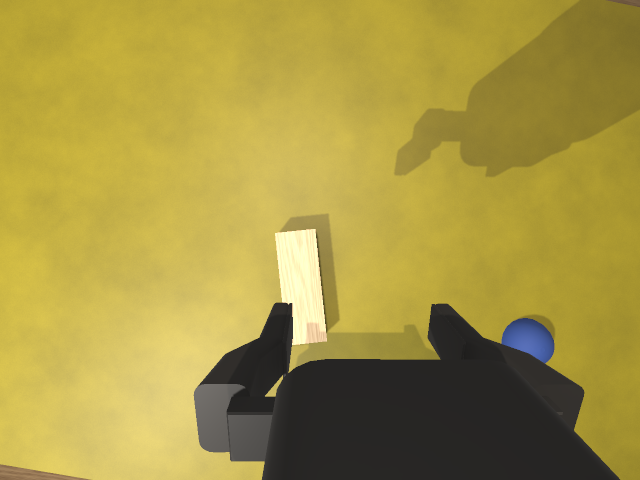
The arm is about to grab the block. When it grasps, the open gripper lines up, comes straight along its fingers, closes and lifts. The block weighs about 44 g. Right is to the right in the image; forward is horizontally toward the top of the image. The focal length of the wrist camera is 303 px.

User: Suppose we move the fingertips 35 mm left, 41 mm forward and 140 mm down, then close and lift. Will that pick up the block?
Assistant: Yes.

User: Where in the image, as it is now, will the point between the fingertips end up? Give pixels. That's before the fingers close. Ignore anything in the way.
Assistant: (298, 233)
